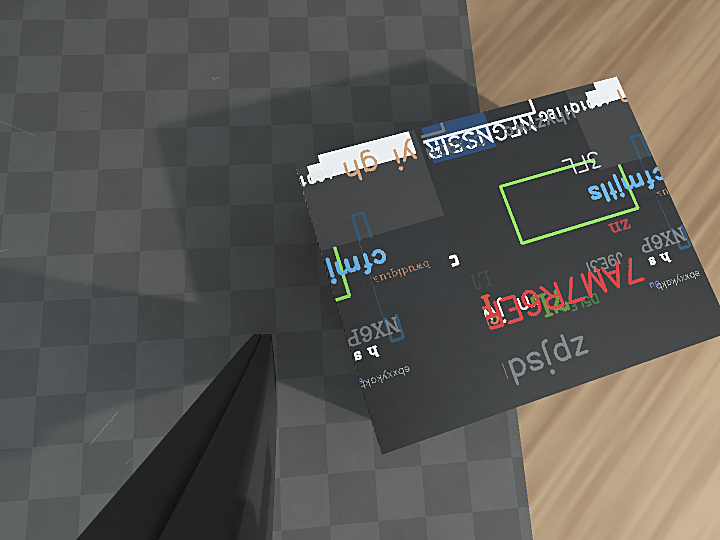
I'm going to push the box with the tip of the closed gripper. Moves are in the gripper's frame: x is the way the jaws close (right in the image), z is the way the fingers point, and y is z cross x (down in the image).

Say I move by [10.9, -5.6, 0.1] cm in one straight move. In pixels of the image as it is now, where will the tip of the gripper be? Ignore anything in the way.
[650, 178]

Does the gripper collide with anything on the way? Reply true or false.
true
